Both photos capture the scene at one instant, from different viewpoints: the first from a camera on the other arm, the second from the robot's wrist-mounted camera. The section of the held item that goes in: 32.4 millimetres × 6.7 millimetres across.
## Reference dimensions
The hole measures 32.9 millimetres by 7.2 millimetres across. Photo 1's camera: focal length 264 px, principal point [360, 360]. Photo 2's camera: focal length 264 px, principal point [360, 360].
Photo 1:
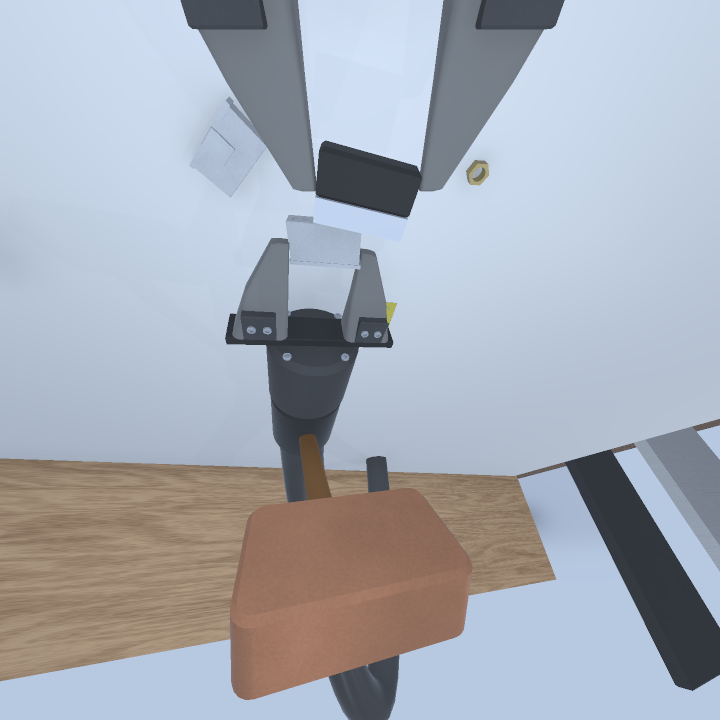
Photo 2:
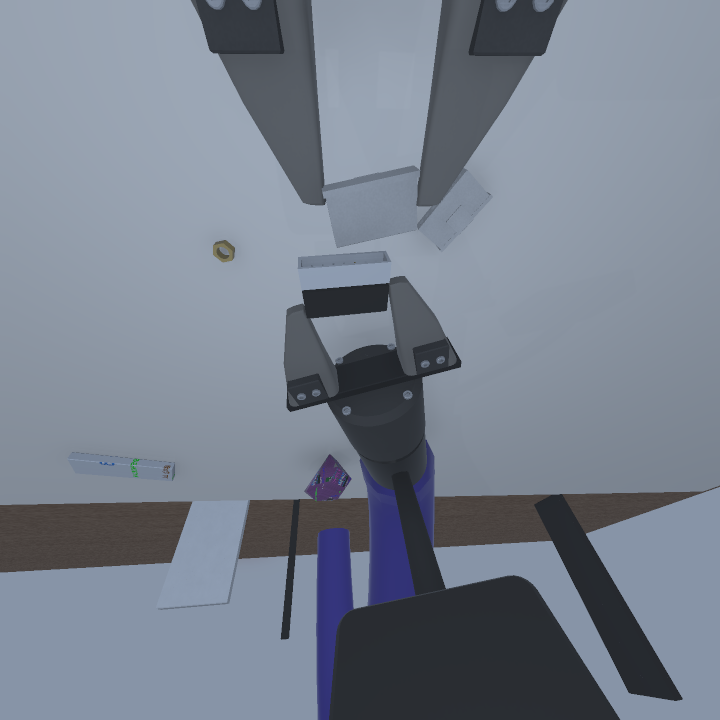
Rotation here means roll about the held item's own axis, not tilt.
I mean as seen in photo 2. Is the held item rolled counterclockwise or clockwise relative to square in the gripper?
counterclockwise

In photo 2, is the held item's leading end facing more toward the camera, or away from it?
away

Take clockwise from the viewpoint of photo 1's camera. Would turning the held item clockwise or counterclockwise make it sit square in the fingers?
counterclockwise

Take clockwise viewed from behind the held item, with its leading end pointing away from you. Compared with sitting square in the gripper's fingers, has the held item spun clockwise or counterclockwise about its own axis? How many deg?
counterclockwise, 11 degrees
